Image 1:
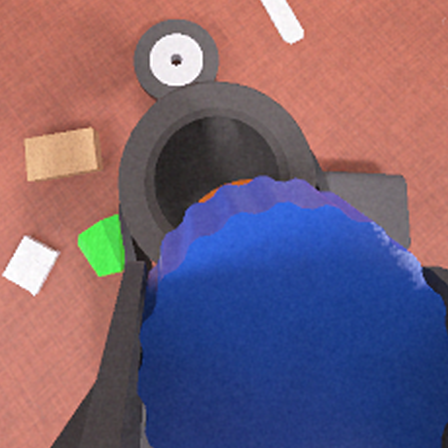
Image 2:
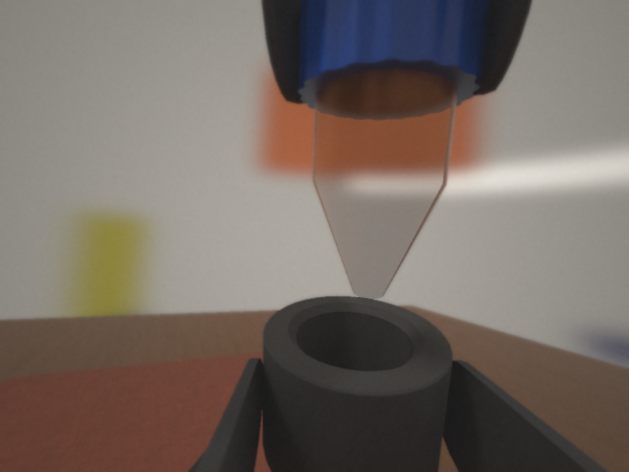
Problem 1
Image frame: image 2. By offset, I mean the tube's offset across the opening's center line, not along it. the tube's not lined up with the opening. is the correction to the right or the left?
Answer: to the left
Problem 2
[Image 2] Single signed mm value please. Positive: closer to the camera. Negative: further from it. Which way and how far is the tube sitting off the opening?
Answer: 6.2
